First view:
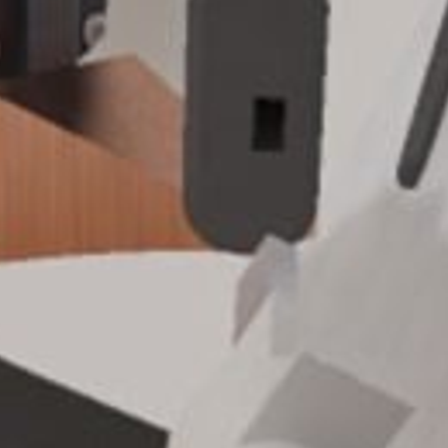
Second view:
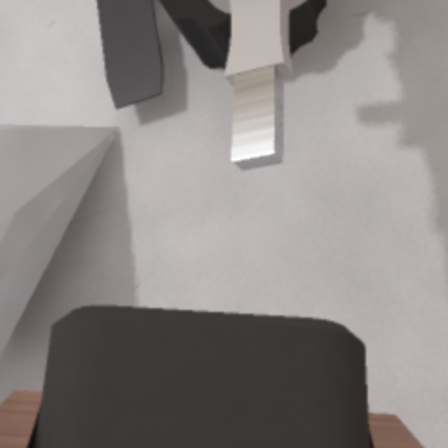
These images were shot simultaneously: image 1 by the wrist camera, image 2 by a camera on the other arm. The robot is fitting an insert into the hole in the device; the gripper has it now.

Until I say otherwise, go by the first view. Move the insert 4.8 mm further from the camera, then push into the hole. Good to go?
No. That move goes the wrong way. Twist the insert 28° anticlockwise, as seen from its back end. Move the insert 4.8 mm nearer to the camera. Then push it straight in.
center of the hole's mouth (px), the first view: [268, 124]
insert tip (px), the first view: [267, 264]
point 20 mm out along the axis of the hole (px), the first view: [266, 197]
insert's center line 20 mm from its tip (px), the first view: [264, 364]
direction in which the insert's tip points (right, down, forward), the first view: [0.04, -0.38, 0.92]
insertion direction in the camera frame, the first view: [0.04, -0.38, 0.92]
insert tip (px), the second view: [257, 162]
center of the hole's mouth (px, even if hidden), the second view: [217, 333]
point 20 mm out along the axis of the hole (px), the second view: [223, 198]
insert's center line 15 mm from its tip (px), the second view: [258, 78]
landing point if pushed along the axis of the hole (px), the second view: [254, 336]
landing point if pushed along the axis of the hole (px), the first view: [269, 161]
